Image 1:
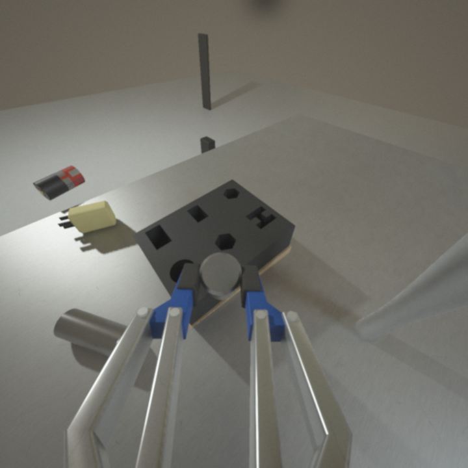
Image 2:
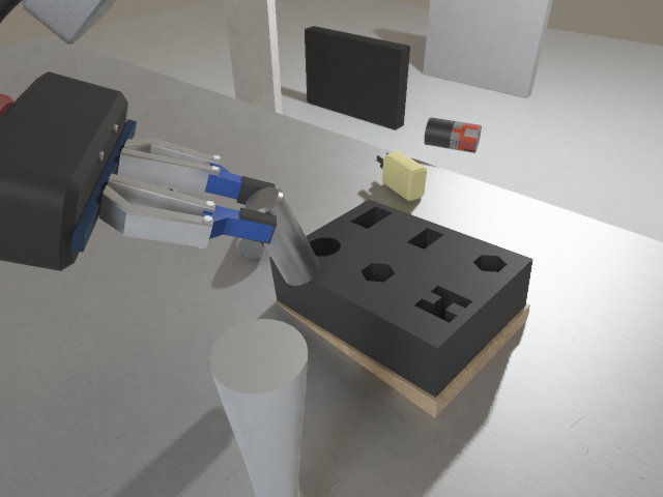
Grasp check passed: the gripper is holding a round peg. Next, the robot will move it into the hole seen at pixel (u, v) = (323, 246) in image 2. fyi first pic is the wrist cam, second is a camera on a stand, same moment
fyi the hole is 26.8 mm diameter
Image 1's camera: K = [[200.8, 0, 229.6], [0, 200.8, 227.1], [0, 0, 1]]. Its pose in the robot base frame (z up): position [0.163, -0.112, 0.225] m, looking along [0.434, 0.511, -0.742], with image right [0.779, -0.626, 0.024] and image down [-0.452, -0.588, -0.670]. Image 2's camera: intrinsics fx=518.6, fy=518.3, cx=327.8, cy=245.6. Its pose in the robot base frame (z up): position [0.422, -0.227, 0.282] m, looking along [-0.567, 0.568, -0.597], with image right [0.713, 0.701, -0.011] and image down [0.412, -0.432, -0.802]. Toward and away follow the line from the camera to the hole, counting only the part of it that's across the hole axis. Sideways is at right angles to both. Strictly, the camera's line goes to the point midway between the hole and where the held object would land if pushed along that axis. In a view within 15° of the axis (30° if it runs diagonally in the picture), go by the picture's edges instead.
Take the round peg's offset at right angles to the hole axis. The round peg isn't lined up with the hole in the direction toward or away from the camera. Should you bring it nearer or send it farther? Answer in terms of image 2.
Farther
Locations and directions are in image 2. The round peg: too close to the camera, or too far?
Too close
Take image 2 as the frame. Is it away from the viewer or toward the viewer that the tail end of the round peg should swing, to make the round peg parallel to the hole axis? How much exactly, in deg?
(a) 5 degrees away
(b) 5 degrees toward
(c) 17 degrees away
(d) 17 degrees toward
a
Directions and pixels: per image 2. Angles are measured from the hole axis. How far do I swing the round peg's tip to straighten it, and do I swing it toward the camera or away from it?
5°, toward the camera
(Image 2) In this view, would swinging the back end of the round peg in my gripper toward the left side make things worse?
Yes
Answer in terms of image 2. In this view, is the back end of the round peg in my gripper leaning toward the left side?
Yes
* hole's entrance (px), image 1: (183, 270)
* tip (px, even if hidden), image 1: (221, 284)
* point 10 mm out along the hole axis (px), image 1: (180, 266)
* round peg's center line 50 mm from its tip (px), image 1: (220, 276)
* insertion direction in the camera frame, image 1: [0.05, 0.62, 0.78]
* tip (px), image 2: (303, 273)
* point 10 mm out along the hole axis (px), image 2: (322, 235)
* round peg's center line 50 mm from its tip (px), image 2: (273, 219)
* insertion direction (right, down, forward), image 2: [0.08, 0.84, 0.54]
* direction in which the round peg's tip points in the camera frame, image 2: [0.35, 0.72, 0.60]
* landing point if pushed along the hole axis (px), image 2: (304, 280)
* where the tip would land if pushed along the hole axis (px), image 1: (221, 287)
